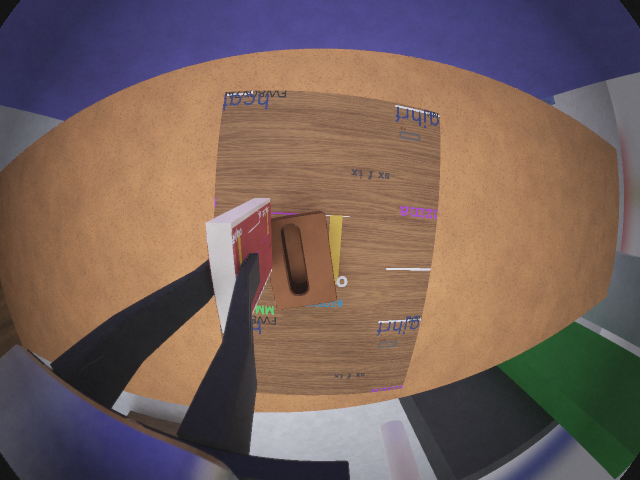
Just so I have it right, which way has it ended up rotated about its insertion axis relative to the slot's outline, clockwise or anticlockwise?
Clockwise
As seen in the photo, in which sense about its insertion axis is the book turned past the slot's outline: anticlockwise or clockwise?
clockwise
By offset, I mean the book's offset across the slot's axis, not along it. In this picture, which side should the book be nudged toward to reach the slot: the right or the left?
It should be nudged toward the right.
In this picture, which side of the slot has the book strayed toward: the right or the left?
It has strayed toward the left.
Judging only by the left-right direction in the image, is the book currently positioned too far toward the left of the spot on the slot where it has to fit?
Yes
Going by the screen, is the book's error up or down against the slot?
The error is up on the screen.
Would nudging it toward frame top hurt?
Yes
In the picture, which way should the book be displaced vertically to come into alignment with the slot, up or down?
Down
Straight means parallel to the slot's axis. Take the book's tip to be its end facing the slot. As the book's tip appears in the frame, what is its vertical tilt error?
Tip tilted up
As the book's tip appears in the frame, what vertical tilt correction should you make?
Tip tilted down
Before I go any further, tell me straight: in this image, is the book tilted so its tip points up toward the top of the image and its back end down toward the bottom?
Yes
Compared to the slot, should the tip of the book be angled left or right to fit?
Left.
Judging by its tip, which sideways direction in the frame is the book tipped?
Right
